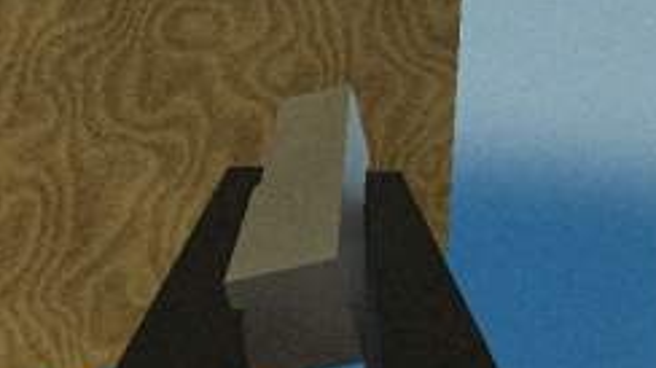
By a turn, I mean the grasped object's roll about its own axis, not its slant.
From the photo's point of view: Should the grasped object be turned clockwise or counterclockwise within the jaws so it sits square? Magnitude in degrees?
16° clockwise
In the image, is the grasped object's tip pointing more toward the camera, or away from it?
Away
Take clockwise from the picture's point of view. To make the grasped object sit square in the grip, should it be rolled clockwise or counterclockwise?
Clockwise
